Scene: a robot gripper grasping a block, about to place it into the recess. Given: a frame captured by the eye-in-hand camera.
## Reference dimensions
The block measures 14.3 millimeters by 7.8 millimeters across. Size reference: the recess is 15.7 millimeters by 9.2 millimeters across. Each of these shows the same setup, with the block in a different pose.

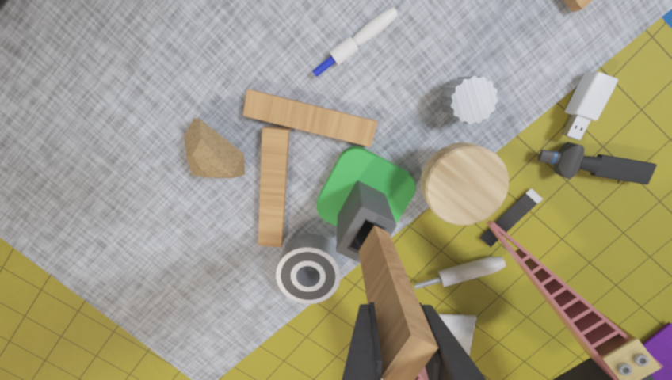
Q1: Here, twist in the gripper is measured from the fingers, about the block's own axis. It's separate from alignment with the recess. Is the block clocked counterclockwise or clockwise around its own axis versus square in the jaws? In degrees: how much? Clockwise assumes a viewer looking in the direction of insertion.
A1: 29 degrees clockwise
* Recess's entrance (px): (366, 238)
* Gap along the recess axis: 4.8 mm

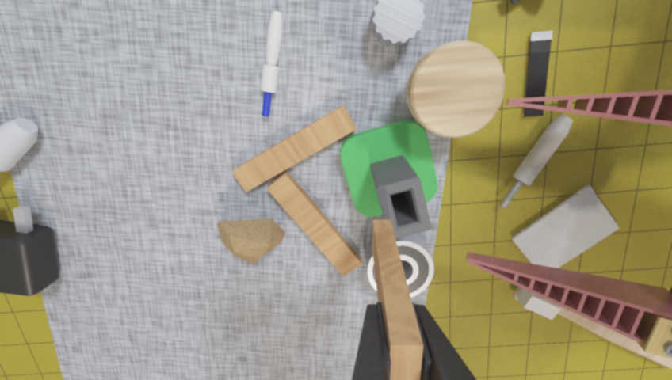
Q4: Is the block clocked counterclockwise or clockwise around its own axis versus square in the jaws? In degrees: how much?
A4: 0 degrees
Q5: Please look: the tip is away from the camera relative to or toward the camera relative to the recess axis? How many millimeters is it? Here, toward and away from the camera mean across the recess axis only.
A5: 8.0 mm away
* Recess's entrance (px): (404, 209)
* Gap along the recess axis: 0.3 mm

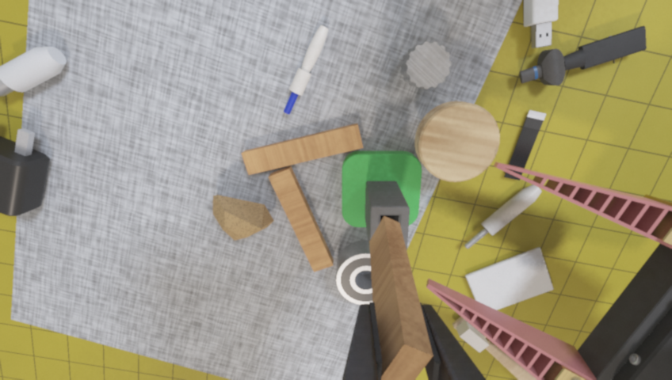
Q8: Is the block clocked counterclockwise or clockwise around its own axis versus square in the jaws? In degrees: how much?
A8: 25 degrees clockwise
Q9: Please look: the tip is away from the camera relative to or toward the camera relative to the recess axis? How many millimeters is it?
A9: 8.6 mm toward
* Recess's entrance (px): (389, 230)
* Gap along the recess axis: 18.0 mm

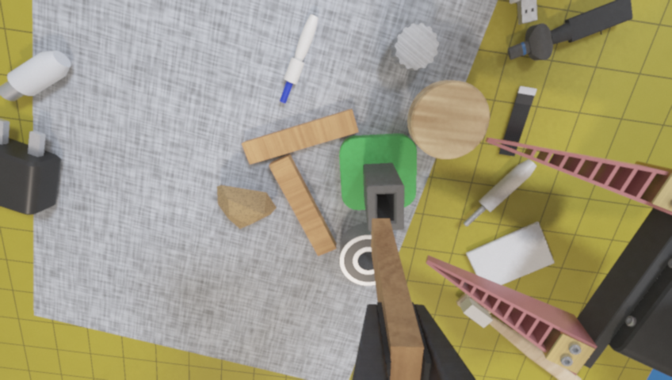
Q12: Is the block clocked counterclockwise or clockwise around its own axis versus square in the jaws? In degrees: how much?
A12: 0 degrees
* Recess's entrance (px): (385, 208)
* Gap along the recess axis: 27.3 mm

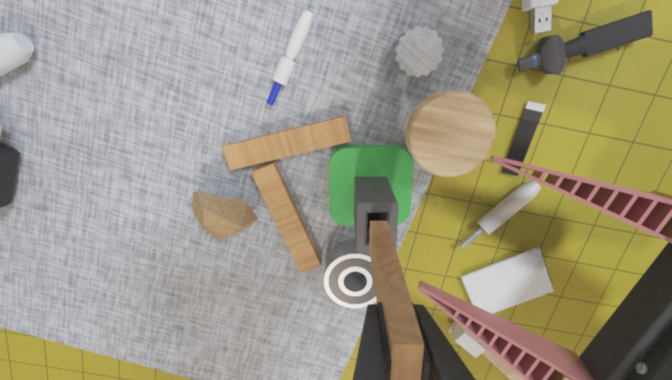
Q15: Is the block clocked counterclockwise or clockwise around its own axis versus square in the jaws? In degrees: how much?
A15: 0 degrees
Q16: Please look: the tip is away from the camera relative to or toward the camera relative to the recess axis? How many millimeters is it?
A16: 0.0 mm
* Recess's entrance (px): (376, 228)
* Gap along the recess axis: 7.1 mm

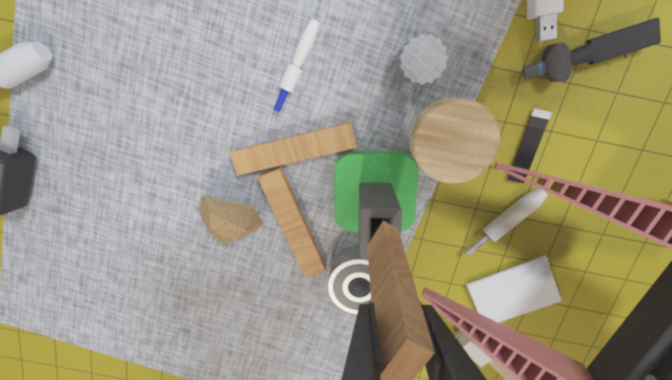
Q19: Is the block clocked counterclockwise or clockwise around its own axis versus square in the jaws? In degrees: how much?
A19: 28 degrees clockwise
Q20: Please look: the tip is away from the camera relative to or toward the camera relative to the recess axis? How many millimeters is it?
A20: 1.7 mm toward
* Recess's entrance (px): (380, 234)
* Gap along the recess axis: 7.0 mm

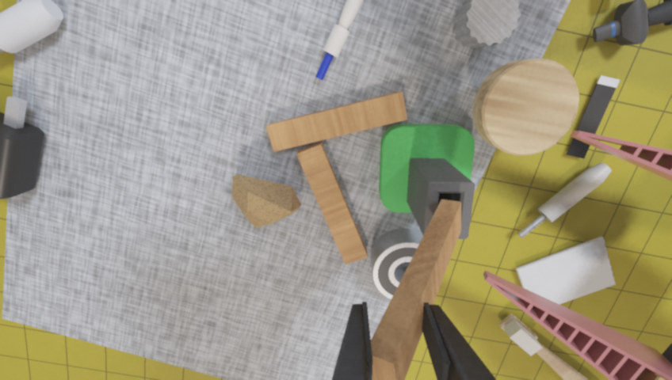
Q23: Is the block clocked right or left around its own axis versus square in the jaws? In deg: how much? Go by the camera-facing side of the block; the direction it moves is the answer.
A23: 11 degrees left
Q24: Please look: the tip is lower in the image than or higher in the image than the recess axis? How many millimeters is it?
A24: 0.0 mm
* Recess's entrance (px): (448, 211)
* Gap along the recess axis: 3.5 mm

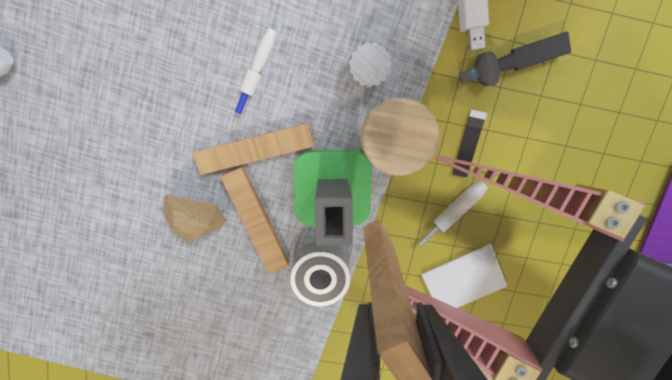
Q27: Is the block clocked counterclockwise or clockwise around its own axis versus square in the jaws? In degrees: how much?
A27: 31 degrees counterclockwise
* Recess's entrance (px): (334, 222)
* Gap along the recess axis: 22.1 mm
